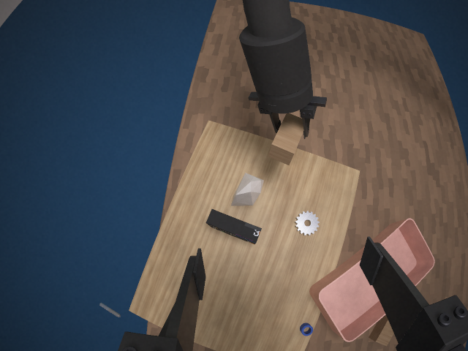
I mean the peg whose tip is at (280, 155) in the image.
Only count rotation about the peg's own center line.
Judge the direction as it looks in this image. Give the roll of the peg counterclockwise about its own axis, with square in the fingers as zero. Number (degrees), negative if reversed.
-20
